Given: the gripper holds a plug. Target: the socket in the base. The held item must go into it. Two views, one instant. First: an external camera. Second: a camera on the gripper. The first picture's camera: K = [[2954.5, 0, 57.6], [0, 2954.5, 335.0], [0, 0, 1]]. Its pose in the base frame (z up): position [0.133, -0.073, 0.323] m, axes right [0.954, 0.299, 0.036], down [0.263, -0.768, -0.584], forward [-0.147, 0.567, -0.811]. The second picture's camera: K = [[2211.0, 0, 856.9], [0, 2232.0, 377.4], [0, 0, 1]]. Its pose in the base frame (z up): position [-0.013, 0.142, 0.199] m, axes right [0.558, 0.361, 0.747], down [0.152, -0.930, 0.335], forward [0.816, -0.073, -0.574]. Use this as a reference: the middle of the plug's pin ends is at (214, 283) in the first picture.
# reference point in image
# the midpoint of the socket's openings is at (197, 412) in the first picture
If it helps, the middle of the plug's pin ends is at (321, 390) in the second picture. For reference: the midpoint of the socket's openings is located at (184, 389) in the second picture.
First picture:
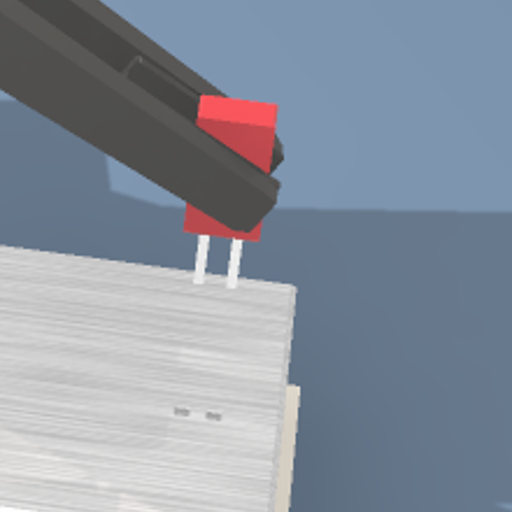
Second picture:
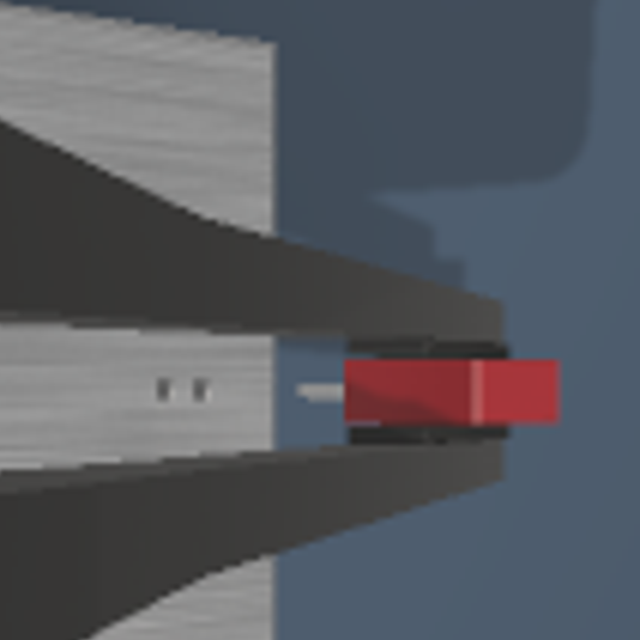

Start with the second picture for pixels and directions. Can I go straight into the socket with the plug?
Yes. It's lined up and straight, so guide it straight in.
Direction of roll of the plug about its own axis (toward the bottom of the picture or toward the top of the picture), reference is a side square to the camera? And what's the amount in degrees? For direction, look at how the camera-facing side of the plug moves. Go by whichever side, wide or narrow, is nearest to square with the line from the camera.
Unclear from this view: probably between 4° up and 25° down. I'd look again from closer, or from another side.
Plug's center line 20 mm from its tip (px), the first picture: (236, 121)
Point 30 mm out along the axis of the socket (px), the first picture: (229, 180)
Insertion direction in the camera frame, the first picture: [-0.08, 0.82, 0.57]
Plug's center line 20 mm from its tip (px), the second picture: (506, 391)
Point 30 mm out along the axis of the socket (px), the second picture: (437, 390)
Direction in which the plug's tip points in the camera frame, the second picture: [-0.79, 0.00, 0.61]
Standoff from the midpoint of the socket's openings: 17.1 mm
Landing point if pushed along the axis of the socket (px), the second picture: (184, 389)
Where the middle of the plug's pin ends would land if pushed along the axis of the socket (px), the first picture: (197, 413)
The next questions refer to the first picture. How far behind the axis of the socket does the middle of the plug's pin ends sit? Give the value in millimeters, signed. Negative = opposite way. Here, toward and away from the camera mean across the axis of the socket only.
0.0
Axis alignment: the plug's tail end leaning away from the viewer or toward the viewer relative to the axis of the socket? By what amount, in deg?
0°
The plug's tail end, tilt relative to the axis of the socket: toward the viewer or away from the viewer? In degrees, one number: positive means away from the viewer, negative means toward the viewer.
0
